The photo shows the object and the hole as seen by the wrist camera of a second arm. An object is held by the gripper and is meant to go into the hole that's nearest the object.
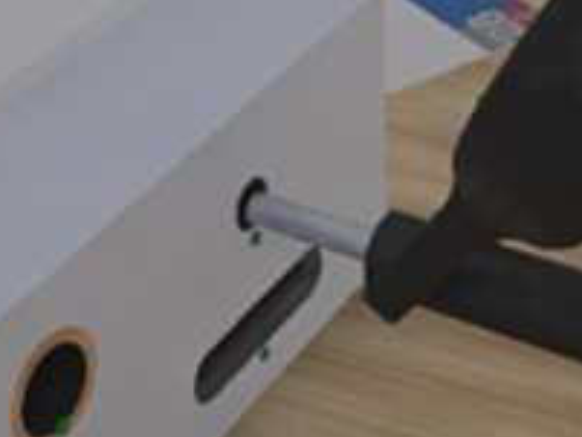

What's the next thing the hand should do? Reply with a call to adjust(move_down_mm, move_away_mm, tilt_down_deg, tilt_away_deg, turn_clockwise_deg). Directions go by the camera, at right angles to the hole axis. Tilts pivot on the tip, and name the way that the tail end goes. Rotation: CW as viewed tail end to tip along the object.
adjust(-0.3, 0.1, 0, 0, 0)
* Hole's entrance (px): [251, 204]
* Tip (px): [251, 206]
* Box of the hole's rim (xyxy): [240, 185, 262, 222]
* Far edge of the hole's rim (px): [260, 206]
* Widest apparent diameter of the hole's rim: 39 px
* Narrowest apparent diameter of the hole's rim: 18 px
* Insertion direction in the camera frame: [-0.86, -0.31, 0.41]
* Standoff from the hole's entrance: 0 mm
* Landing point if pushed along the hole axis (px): [250, 205]
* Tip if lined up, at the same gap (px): [252, 204]
